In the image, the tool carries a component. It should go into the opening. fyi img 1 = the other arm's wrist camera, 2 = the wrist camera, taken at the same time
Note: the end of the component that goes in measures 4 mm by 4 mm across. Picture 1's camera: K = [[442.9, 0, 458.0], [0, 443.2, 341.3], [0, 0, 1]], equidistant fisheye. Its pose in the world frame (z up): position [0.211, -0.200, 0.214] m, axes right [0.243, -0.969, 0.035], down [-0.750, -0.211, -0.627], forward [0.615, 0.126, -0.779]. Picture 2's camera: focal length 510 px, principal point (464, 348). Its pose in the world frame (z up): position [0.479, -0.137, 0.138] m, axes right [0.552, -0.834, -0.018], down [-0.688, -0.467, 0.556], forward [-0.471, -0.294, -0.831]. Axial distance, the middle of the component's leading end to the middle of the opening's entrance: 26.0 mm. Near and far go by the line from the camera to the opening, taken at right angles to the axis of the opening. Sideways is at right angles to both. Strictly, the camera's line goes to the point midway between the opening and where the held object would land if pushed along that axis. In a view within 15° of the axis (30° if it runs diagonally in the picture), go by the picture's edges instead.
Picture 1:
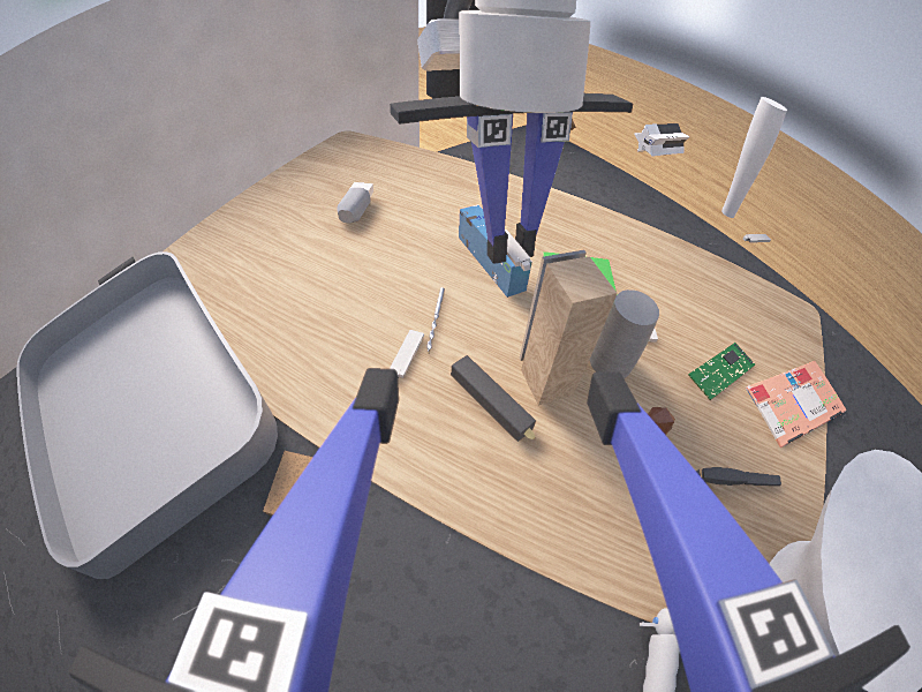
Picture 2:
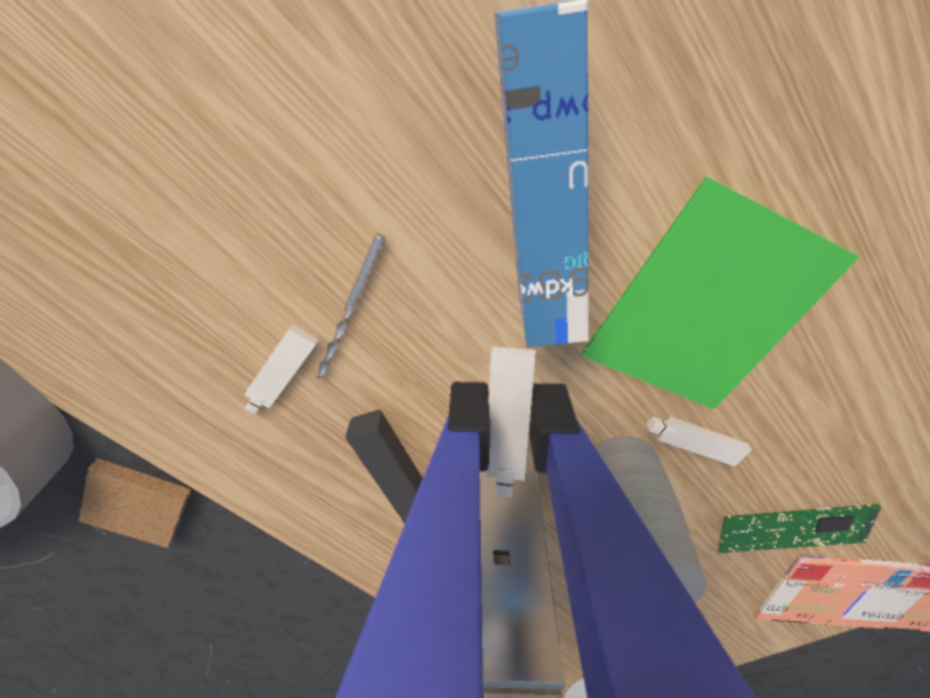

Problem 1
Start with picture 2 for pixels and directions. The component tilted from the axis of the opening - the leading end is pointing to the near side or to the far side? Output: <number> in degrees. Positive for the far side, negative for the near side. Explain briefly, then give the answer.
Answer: If it were straight, the component would be seen about 41° from end-on
It's seen about 48° from end-on
Its rear end leans 48 - 41 = 7° to the far side, so its leading end points to the near side
=> -7
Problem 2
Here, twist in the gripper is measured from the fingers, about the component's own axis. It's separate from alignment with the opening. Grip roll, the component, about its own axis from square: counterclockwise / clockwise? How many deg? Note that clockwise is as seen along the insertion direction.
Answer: clockwise, 8 deg
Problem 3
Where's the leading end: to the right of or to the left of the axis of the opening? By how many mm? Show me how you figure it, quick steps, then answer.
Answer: Leading end at (504, 491), opening at (501, 557)
Gap along the axis ≈ 26.0 mm
Pushed straight in, it lands at (498, 555)
Its miss has a component of 3.1 px left
Scale that way ≈ 3.66 px/mm
Offset = 3.1 / 3.66 = 0.8 mm
=> left, 0.8 mm
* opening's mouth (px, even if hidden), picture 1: (549, 298)
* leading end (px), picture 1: (527, 267)
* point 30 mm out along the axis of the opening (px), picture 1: (525, 262)
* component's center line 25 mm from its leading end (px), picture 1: (509, 244)
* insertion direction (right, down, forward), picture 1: [0.31, 0.75, -0.59]
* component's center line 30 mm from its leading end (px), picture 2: (511, 387)
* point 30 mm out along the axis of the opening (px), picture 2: (508, 482)
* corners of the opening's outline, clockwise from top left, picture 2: (492, 549), (509, 550), (509, 565), (493, 564)
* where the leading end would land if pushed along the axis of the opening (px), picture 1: (547, 299)
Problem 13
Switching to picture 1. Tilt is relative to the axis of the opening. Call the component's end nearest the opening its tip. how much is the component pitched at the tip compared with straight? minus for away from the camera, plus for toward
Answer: +5°
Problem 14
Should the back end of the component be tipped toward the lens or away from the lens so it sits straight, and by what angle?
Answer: Toward the lens, 5°
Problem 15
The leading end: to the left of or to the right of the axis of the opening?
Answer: left
